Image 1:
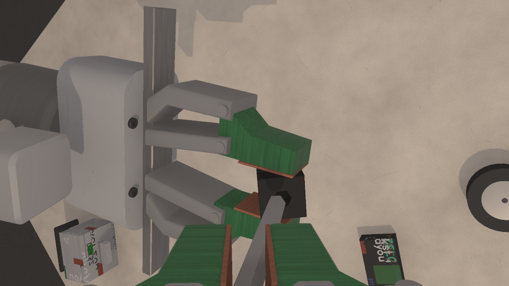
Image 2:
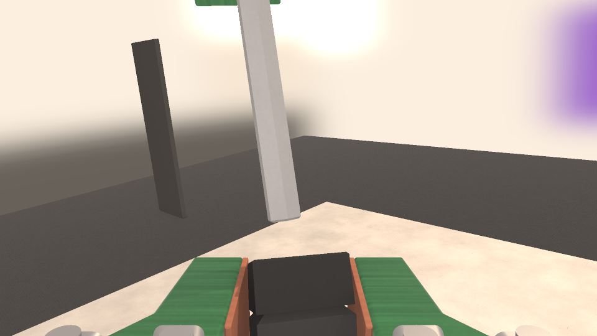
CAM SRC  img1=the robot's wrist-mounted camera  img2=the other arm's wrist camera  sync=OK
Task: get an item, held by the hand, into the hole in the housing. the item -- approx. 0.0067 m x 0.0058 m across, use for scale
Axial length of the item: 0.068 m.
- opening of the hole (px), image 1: [282, 198]
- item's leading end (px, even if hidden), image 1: [276, 203]
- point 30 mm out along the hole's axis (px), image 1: [291, 234]
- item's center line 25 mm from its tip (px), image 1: [267, 228]
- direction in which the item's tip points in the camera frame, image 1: [0.16, -0.16, 0.97]
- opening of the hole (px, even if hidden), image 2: [293, 258]
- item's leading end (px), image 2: [284, 220]
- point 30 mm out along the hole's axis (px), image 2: [280, 112]
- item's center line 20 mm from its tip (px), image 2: [269, 117]
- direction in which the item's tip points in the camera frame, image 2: [0.14, 0.99, -0.04]
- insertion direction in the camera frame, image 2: [0.09, 0.97, -0.23]
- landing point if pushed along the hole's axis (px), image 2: [287, 258]
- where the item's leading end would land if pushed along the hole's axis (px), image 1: [275, 196]
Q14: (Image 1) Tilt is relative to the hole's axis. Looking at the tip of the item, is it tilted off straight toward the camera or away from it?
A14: Away
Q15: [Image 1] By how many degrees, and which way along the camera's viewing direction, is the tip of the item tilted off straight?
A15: 6° away from the camera
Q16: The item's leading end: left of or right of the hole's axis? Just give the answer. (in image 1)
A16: left
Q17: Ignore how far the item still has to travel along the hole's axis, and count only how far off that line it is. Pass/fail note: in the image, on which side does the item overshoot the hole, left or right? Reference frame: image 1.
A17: Left
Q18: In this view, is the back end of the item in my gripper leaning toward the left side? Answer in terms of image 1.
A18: Yes
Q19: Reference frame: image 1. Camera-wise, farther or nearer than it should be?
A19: Nearer
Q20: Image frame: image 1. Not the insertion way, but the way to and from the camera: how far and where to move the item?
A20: 1.8 mm farther from the camera
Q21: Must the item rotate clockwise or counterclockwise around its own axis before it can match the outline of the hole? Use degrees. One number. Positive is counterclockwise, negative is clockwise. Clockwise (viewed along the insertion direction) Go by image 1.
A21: -2
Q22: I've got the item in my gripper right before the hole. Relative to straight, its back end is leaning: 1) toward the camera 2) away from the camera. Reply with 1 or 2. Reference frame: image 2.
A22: 1
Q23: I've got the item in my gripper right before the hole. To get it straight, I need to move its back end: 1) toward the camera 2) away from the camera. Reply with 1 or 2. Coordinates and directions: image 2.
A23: 2
